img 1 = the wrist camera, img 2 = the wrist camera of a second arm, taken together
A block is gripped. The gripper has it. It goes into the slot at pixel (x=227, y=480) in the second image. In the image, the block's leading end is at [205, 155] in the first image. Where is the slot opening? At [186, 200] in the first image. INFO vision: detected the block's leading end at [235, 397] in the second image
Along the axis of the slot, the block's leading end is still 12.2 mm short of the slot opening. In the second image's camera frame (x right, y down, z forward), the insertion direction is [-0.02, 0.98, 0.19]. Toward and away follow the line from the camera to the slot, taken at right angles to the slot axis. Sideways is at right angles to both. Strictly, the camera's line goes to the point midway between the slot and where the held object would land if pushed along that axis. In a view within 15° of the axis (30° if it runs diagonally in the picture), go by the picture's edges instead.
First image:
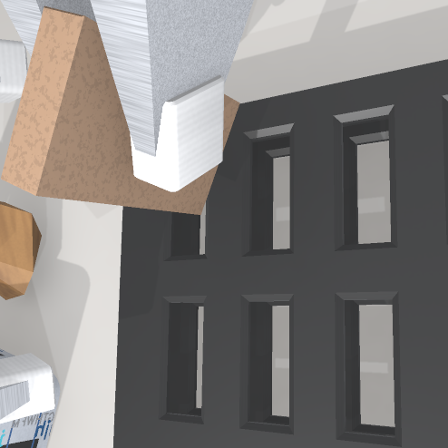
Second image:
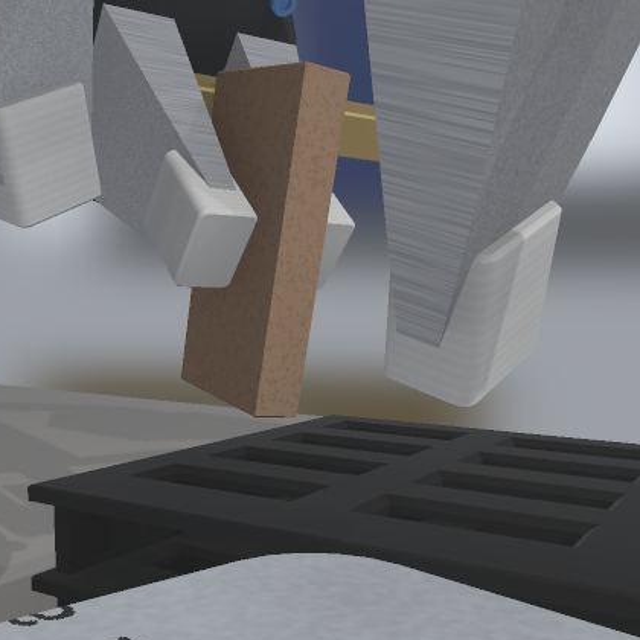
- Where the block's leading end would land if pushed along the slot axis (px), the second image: [234, 464]
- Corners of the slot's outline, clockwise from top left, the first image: [171, 151], [204, 145], [202, 253], [168, 255]
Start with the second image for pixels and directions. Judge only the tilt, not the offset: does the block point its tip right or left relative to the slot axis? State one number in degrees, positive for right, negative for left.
-7
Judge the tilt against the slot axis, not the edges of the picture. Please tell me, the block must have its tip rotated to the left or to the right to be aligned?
To the right.
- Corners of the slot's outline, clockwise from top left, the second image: [139, 475], [177, 465], [319, 486], [286, 498]
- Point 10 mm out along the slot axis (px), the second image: [228, 420]
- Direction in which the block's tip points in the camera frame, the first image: [0.51, -0.04, 0.86]
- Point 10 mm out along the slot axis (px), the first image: [166, 191]
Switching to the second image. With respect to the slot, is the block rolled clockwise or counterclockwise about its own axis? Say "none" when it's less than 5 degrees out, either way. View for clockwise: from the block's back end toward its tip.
Clockwise
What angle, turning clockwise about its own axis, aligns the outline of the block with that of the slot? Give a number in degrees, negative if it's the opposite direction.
-25
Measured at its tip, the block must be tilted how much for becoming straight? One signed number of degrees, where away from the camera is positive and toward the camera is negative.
-6°
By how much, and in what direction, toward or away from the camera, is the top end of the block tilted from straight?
6° toward the camera
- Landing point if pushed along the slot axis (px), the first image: [227, 169]
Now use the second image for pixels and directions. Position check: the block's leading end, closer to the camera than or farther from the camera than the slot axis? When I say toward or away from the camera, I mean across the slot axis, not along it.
Farther
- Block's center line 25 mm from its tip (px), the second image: [254, 254]
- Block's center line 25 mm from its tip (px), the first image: [146, 136]
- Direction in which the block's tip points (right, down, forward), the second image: [-0.15, 0.95, 0.27]
